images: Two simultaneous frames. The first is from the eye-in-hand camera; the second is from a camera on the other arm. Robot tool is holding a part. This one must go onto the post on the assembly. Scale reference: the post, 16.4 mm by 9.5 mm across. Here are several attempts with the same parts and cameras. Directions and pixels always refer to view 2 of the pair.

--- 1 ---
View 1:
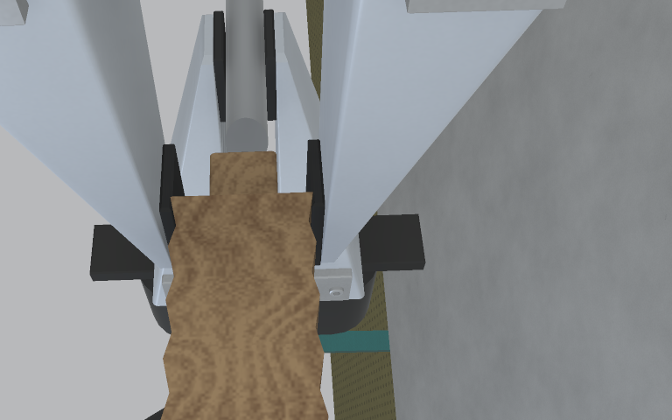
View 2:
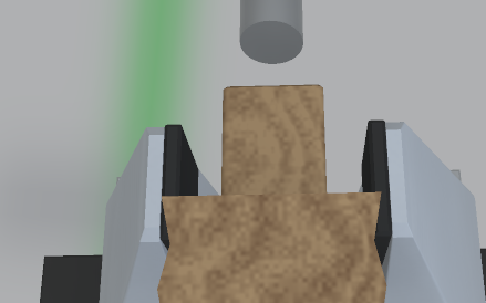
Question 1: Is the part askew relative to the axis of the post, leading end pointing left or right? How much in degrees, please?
0°
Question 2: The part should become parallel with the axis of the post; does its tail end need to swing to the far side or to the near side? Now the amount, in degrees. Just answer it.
0°
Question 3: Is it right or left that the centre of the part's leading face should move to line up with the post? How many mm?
0 mm
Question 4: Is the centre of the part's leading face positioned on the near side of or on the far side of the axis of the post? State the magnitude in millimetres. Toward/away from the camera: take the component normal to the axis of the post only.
0 mm
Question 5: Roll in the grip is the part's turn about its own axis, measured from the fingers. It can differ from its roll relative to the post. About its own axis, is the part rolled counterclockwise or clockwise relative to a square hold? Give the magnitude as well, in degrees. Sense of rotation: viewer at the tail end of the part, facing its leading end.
0°
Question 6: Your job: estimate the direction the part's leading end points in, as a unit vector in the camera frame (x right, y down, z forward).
[-0.01, -0.89, 0.46]
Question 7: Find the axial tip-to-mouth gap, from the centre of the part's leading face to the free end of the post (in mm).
11 mm

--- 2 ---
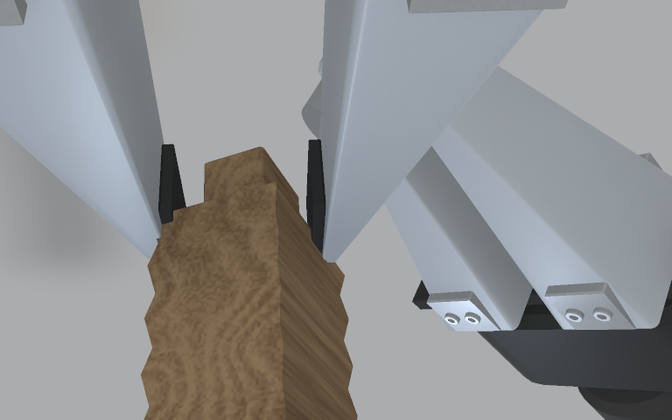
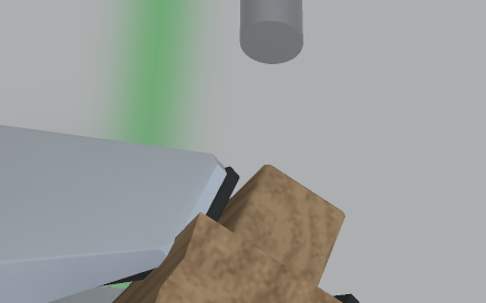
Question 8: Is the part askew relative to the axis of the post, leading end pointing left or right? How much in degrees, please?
right, 22°
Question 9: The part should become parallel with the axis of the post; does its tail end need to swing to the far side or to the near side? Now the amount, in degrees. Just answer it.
far side, 20°
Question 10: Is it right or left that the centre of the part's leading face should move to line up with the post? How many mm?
left, 1 mm
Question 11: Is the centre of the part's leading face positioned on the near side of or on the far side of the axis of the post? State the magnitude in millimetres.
far side, 9 mm
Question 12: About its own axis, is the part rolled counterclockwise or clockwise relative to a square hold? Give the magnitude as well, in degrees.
counterclockwise, 23°
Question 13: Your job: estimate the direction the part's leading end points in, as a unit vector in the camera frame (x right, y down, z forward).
[0.36, -0.63, 0.69]
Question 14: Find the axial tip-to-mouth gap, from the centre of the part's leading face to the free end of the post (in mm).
23 mm

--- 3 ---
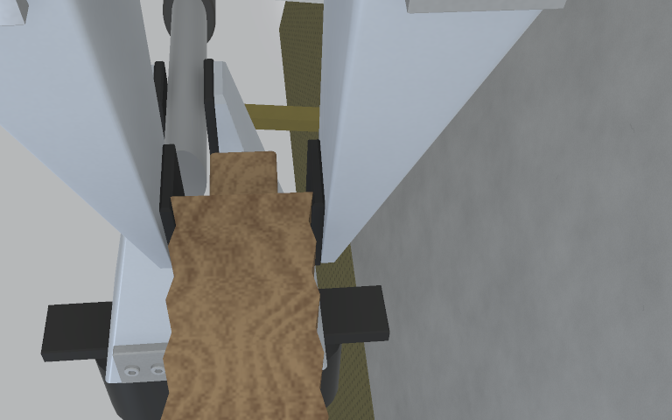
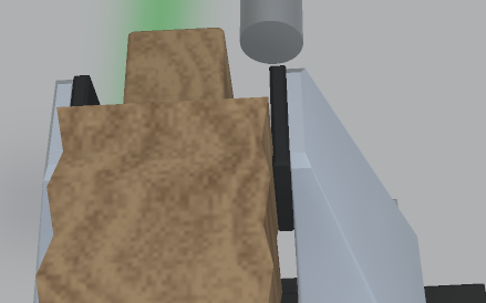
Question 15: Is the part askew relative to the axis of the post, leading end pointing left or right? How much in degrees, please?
left, 1°
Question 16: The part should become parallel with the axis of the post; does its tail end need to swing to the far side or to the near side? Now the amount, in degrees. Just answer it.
far side, 11°
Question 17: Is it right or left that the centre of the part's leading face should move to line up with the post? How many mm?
right, 13 mm
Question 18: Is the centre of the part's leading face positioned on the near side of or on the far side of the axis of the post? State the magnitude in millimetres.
far side, 2 mm
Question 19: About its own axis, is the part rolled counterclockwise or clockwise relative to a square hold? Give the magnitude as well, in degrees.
0°
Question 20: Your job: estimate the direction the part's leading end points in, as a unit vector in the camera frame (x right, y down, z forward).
[-0.03, -0.79, 0.62]
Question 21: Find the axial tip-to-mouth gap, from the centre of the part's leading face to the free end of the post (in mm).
3 mm

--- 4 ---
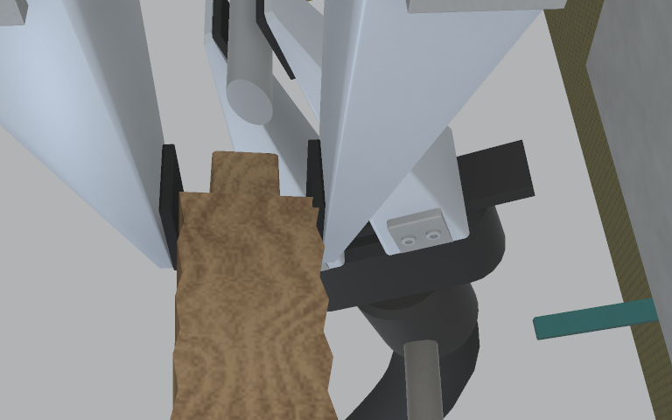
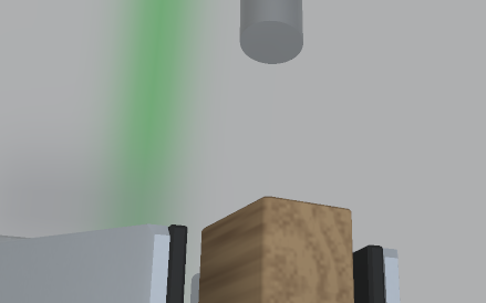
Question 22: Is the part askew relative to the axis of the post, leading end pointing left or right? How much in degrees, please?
right, 1°
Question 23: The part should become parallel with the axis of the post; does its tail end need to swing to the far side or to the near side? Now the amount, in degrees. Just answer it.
far side, 1°
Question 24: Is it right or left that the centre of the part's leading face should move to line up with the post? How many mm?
0 mm
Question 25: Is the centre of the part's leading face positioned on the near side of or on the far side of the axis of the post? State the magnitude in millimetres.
far side, 3 mm
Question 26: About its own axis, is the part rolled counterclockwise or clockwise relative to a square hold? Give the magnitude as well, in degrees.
clockwise, 7°
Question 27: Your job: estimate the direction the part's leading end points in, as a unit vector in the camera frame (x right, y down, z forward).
[0.01, -0.88, 0.48]
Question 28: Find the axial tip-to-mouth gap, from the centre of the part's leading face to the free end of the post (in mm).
25 mm
